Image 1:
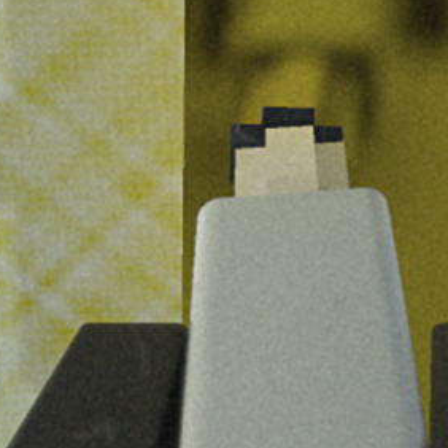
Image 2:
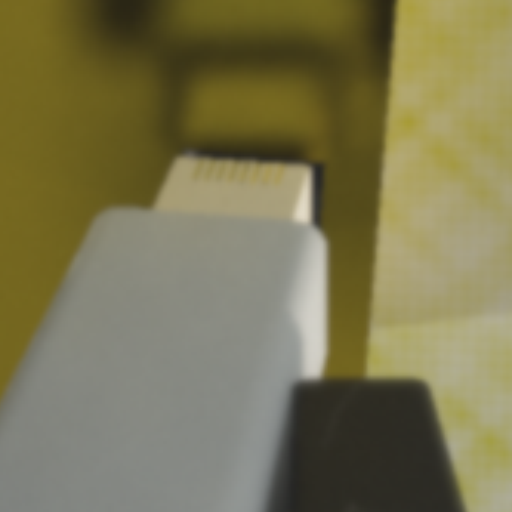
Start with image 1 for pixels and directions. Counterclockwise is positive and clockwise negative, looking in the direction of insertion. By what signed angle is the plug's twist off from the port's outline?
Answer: +4°
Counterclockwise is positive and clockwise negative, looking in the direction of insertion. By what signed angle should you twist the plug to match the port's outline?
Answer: -4°
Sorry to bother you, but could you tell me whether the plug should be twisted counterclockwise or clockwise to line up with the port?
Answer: Clockwise
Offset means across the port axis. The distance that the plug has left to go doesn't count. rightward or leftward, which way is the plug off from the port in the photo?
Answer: rightward
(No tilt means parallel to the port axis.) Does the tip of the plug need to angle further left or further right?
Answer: Further right
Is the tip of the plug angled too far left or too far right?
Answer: Too far left
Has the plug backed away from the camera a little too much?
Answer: Yes
